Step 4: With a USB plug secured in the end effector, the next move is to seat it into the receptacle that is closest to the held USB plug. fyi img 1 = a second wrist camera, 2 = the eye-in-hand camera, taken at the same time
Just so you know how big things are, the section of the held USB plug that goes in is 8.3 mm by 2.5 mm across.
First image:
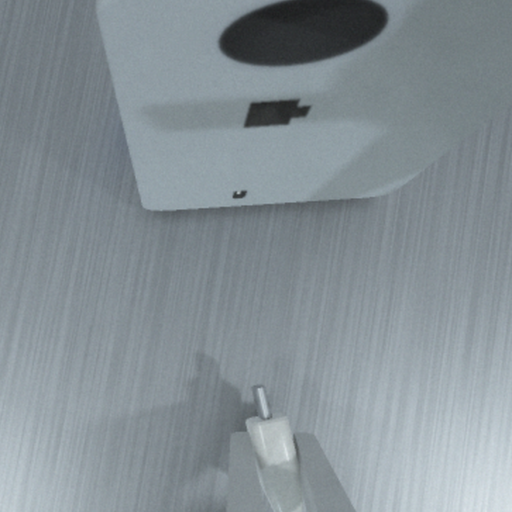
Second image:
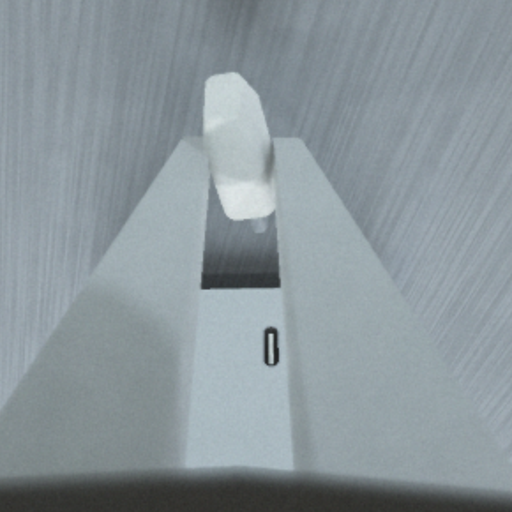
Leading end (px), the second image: (259, 213)
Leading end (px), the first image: (257, 385)
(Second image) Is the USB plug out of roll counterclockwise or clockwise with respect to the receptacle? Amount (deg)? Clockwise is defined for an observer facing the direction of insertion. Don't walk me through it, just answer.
0 degrees
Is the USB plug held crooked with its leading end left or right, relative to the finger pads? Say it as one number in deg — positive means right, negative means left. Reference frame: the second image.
12
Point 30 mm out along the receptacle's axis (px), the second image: (266, 253)
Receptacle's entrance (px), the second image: (271, 346)
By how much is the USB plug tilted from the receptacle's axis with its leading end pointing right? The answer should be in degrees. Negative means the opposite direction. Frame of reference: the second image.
9
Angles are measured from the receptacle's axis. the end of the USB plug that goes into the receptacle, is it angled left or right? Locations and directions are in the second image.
right
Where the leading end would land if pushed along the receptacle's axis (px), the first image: (243, 192)
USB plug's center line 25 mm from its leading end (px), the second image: (226, 105)
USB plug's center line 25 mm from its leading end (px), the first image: (285, 500)
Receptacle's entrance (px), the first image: (239, 194)
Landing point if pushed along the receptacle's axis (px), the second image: (266, 355)
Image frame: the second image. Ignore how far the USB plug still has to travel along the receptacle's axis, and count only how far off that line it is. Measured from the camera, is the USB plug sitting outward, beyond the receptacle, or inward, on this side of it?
Inward
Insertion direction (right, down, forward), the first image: [-0.05, -0.99, 0.13]
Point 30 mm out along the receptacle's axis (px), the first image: (248, 324)
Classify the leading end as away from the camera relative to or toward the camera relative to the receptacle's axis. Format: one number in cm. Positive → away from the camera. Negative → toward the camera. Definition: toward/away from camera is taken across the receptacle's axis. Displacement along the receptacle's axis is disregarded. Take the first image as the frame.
-0.19
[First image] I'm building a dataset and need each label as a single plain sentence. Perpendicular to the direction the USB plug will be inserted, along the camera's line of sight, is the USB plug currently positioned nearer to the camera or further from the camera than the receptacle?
It is positioned nearer to the camera.
